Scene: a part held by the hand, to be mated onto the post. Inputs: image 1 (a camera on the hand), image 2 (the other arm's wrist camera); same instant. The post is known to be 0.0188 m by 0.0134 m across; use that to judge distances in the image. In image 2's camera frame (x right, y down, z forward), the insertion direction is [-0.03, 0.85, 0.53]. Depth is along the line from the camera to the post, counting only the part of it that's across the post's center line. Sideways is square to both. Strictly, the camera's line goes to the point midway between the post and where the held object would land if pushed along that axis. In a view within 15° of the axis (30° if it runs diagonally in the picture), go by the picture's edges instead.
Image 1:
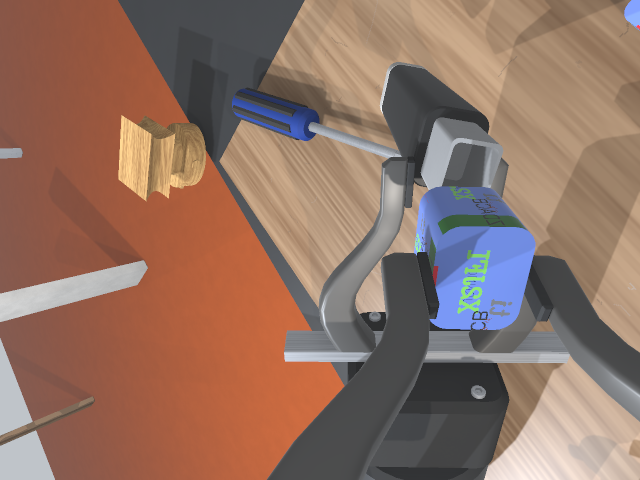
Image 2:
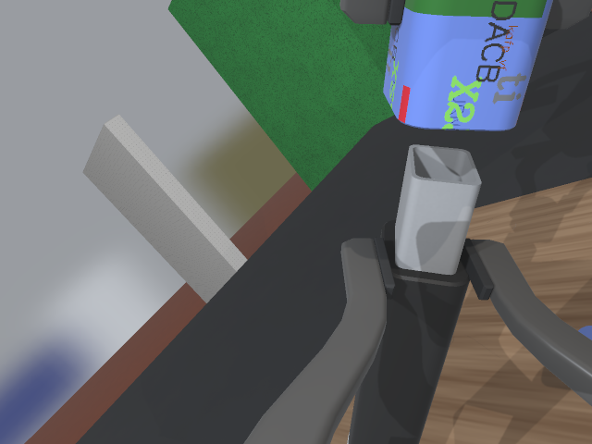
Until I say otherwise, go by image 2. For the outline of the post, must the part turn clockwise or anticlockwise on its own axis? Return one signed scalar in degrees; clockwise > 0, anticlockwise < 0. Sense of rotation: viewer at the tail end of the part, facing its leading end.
9
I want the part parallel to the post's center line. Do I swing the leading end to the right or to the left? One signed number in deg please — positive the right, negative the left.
0
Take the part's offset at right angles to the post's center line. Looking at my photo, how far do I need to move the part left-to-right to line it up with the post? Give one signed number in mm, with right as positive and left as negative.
+2.2 mm
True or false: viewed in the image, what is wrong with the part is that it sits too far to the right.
False
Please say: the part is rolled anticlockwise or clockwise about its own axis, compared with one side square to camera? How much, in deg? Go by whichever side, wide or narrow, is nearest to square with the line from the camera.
17° anticlockwise
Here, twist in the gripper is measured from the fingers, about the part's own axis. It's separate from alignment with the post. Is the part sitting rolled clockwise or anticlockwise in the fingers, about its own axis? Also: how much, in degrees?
0°
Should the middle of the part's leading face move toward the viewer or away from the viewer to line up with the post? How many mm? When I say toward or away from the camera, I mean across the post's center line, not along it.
10.5 mm away
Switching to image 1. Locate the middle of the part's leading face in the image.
(455, 233)
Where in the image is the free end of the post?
(468, 176)
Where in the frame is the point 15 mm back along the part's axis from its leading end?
(471, 265)
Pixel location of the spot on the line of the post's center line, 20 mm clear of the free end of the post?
(491, 207)
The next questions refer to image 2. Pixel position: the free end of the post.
(442, 163)
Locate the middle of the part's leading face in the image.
(442, 107)
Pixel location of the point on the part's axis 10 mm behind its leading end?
(454, 46)
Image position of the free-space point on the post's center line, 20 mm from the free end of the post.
(464, 64)
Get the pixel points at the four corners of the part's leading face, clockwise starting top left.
(379, 87), (474, 90), (525, 132), (401, 129)
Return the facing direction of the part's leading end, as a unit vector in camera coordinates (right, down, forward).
[-0.02, 0.85, 0.53]
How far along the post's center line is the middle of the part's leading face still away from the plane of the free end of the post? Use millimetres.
14.6 mm
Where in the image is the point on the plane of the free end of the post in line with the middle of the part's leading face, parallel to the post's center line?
(426, 181)
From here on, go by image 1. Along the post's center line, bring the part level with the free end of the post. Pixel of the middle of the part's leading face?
(442, 209)
